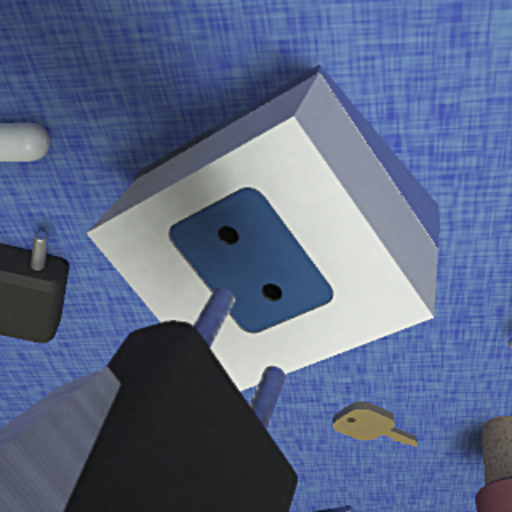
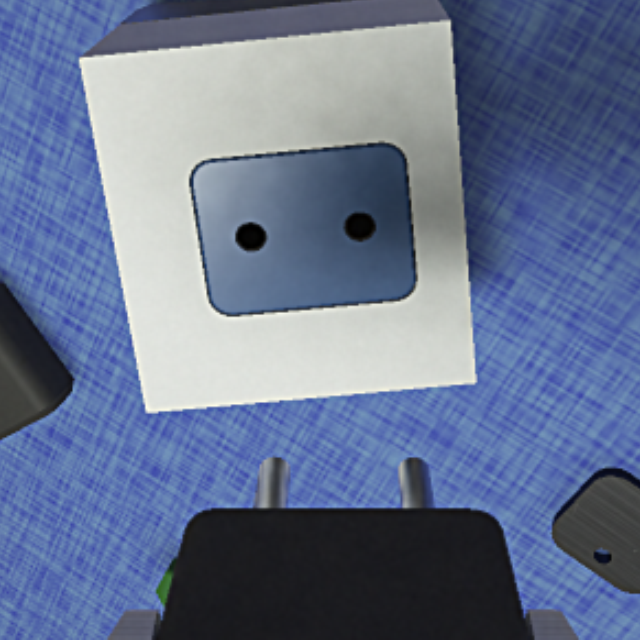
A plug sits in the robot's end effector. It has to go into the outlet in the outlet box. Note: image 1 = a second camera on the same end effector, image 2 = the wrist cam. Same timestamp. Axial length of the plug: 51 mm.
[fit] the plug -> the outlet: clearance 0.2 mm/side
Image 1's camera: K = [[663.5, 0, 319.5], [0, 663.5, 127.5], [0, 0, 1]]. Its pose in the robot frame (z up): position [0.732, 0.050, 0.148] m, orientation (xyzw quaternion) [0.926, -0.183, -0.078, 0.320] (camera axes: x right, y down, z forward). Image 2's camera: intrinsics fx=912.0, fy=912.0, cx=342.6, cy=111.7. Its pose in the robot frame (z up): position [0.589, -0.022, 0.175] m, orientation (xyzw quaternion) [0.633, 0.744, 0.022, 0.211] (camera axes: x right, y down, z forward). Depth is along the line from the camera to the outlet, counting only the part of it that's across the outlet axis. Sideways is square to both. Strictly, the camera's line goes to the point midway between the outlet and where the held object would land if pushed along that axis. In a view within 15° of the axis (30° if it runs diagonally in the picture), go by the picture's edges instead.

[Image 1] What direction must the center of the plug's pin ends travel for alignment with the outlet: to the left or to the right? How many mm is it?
6 mm left
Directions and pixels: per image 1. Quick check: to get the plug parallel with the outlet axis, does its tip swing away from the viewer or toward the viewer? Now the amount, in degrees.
2.6 deg away
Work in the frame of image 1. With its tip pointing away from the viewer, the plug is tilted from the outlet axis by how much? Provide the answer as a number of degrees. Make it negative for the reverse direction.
-2.6
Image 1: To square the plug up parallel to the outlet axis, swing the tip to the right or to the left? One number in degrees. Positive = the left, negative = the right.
1.8
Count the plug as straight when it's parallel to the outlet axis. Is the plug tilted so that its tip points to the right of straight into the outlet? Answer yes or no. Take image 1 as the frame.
yes
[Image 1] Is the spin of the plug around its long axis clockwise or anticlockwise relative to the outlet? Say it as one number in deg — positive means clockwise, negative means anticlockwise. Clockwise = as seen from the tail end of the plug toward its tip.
5.9
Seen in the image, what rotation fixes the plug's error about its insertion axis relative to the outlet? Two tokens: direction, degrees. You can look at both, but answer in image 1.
anticlockwise 5.9
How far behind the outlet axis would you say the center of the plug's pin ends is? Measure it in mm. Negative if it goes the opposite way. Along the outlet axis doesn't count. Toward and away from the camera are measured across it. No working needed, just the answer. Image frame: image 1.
-18
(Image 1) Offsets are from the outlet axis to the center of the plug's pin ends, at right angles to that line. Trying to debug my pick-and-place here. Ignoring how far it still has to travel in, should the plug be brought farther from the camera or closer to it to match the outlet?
Farther
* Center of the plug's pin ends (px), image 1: (250, 334)
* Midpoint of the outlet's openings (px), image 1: (250, 264)
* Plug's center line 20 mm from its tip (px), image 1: (208, 423)
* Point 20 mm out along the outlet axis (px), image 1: (224, 317)
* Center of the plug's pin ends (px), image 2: (344, 468)
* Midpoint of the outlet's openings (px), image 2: (305, 232)
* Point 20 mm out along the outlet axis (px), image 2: (300, 285)
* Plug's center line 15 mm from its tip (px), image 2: (343, 544)
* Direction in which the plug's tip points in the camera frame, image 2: [0.00, -0.23, 0.97]
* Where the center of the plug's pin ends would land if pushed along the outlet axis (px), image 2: (343, 323)
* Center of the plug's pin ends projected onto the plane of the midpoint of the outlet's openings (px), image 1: (298, 221)
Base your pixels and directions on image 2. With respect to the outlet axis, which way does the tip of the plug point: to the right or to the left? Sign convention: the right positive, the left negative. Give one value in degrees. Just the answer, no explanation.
0.4
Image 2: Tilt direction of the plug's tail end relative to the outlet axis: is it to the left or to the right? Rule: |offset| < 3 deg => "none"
none
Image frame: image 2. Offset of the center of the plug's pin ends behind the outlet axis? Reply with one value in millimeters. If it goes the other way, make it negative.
17
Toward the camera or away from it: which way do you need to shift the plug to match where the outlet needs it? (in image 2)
Toward
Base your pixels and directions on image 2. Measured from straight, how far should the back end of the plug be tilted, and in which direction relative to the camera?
3.2°, away from the camera
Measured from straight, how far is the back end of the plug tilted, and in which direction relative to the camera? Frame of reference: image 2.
3.2°, toward the camera
